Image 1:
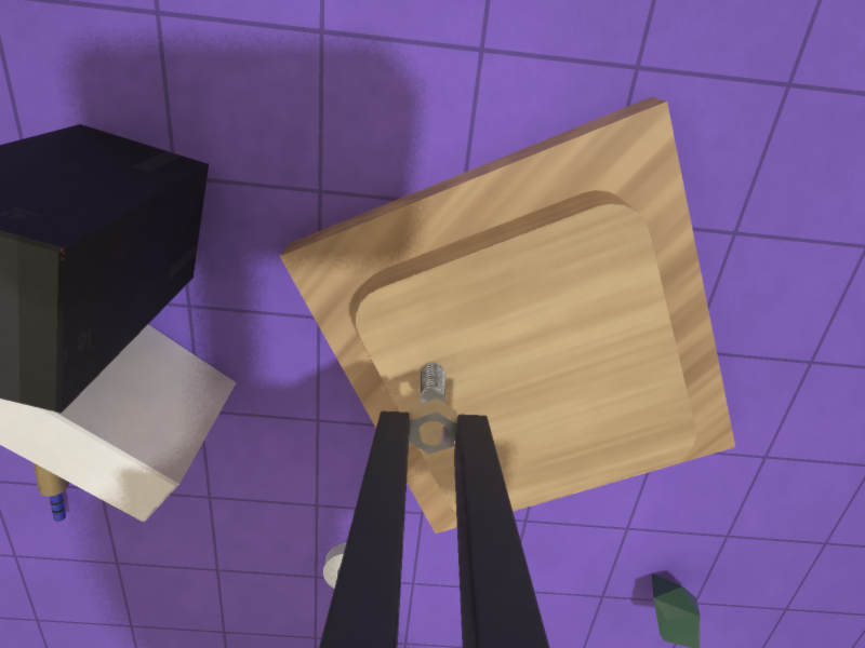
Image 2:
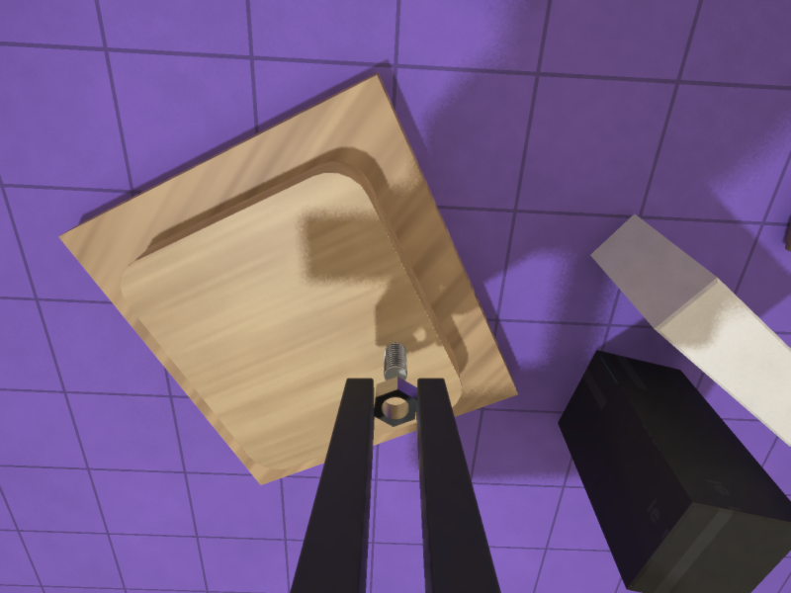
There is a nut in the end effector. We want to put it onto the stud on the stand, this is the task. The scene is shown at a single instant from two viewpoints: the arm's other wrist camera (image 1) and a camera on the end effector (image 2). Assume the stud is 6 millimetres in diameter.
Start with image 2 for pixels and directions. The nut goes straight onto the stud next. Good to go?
Yes. It's lined up and straight, so guide it straight on.

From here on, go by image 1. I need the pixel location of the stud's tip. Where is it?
(432, 398)

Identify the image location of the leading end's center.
(432, 418)

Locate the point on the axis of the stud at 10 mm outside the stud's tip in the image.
(432, 426)

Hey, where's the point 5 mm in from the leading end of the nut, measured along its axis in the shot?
(432, 433)

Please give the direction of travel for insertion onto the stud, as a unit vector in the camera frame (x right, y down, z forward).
[0.00, -0.46, 0.89]

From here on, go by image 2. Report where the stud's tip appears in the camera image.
(395, 376)

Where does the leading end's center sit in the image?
(395, 394)

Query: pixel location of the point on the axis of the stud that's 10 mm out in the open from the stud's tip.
(395, 401)

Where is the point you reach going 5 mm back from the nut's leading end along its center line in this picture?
(395, 408)

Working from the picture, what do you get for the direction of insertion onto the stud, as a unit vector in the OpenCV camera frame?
[0.00, -0.46, 0.89]

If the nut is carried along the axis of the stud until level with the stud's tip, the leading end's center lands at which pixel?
(395, 376)

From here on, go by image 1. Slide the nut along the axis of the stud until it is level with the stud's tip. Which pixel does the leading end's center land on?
(432, 398)
